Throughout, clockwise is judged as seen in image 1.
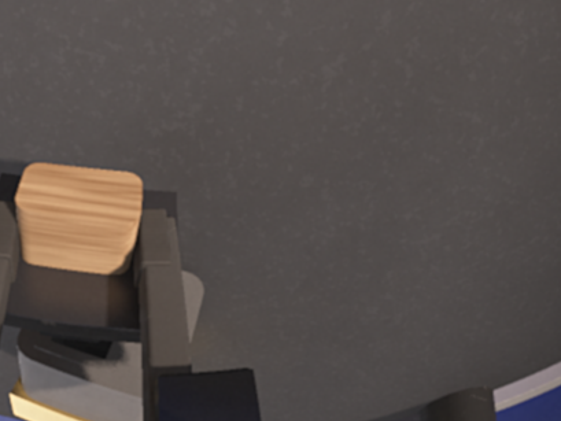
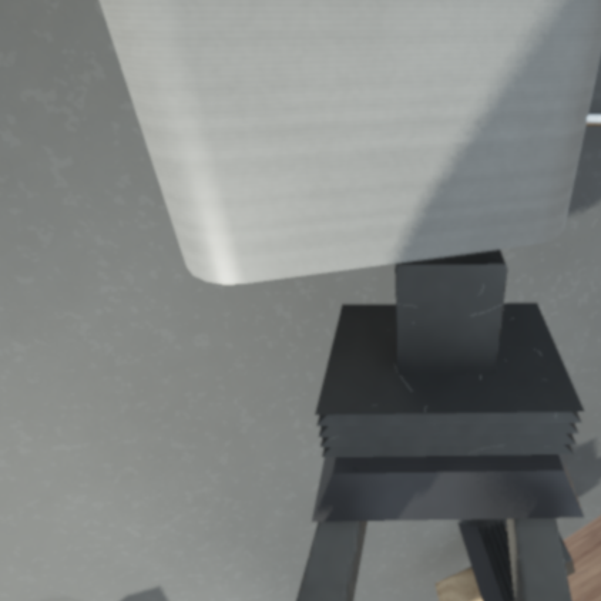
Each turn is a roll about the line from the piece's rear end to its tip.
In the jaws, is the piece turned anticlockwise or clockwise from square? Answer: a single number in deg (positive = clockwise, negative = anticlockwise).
5

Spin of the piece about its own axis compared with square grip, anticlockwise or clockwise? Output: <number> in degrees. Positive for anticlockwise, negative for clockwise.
-5
